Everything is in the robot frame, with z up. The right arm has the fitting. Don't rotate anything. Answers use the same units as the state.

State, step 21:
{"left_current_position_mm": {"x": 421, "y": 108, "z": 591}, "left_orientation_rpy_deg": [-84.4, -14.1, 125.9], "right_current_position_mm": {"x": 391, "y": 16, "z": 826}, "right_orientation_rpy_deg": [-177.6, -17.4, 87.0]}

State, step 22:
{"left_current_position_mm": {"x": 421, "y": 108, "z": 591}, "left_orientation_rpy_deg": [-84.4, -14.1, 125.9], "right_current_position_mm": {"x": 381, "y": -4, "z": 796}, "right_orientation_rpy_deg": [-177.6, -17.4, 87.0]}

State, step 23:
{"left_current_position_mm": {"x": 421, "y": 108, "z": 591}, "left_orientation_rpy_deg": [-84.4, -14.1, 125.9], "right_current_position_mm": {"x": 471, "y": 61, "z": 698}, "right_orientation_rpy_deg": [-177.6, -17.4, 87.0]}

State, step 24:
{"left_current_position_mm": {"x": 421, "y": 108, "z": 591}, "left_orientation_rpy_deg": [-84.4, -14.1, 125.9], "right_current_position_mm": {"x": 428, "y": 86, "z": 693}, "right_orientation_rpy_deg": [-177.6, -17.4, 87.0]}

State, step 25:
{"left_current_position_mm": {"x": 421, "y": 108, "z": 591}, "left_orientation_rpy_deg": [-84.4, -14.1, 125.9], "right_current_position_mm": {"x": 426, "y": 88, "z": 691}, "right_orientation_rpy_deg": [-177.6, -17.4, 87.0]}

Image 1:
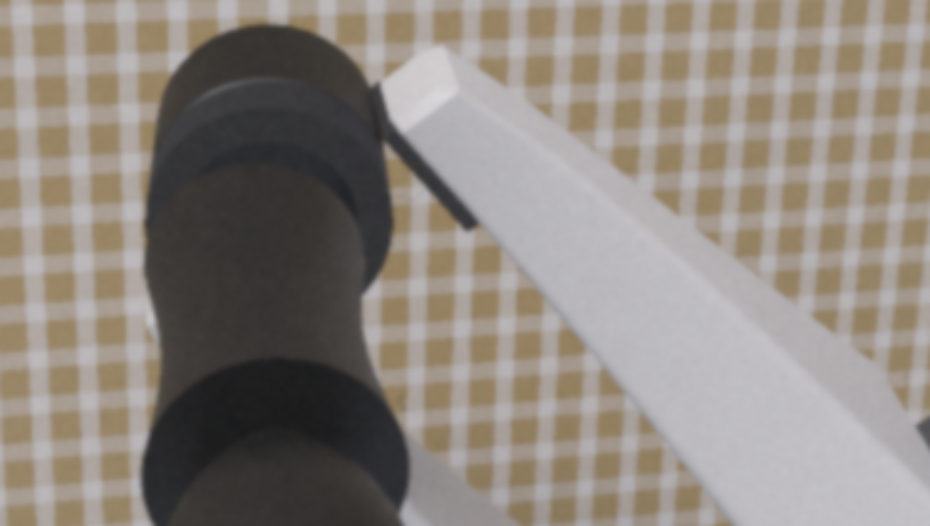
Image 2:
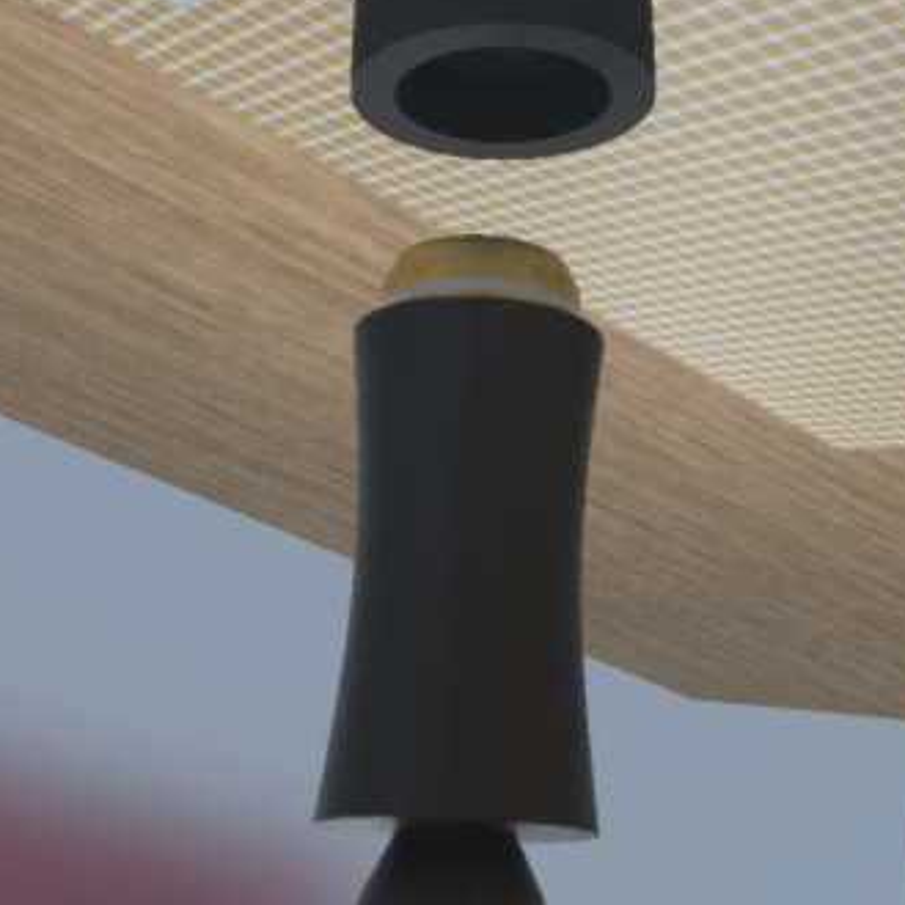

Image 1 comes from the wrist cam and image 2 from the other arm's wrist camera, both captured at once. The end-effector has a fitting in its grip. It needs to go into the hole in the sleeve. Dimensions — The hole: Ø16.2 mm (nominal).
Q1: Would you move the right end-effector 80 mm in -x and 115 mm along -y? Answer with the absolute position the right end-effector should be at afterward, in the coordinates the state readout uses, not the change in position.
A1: {"x": 346, "y": -27, "z": 691}
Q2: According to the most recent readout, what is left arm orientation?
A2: [-84.4, -14.1, 125.9]
